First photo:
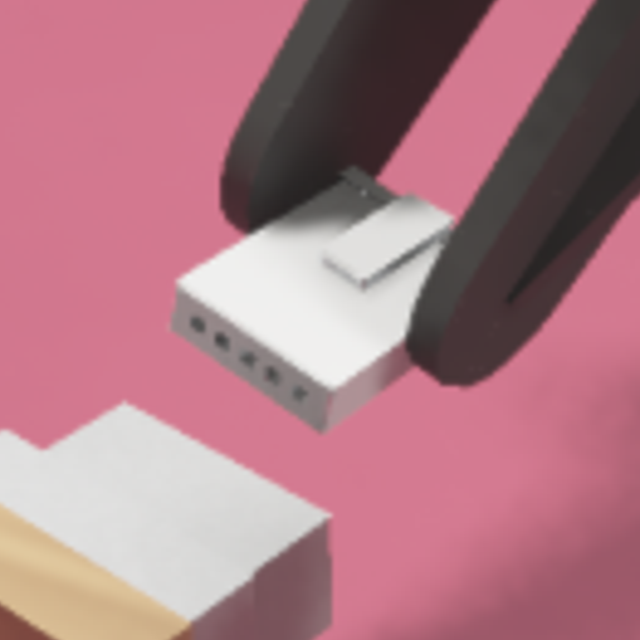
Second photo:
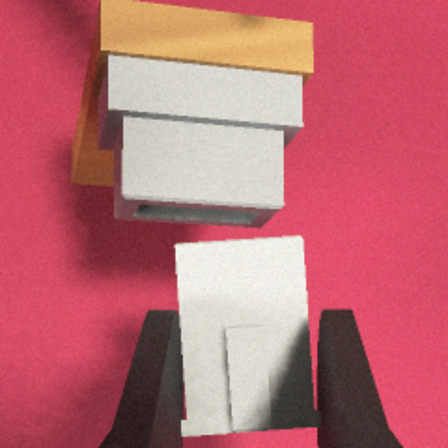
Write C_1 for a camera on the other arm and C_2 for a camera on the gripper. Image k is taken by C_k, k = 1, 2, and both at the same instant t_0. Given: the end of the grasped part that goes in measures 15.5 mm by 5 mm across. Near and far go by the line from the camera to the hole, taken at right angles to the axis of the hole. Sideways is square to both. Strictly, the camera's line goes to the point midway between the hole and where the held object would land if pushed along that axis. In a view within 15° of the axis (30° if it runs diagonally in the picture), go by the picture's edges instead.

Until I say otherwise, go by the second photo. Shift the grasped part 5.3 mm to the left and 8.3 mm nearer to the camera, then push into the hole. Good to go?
No. That move goes the wrong way. Tilt the grasped part's back end 4° to the left and 3° nearer to the camera, pivoting on its tip. Twist it 13° clockwise, as seen from its back end. Move the grasped part 5.3 mm to the left and 8.3 mm further from the camera. Then guide it straight in.

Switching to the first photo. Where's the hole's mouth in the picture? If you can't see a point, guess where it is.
[230, 509]

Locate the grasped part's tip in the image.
[247, 358]

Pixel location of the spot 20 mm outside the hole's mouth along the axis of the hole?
[399, 394]

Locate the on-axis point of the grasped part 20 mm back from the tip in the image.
[400, 256]

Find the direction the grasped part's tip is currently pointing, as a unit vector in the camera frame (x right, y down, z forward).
[-0.59, 0.44, -0.68]

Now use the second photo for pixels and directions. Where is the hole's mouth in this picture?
[197, 214]

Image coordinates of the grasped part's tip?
[238, 243]

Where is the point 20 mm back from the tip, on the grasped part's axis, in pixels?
[249, 404]

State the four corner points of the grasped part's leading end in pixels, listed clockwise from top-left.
[174, 243], [302, 234], [299, 242], [177, 250]

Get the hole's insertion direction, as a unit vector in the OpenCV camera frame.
[0.00, -1.00, 0.07]

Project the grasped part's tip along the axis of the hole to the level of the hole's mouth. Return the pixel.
[238, 196]

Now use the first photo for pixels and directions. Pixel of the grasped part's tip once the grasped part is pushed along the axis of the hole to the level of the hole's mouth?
[192, 393]

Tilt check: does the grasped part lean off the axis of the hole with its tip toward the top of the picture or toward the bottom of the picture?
Down

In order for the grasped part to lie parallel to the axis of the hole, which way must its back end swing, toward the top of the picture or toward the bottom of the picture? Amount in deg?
Down, 2°
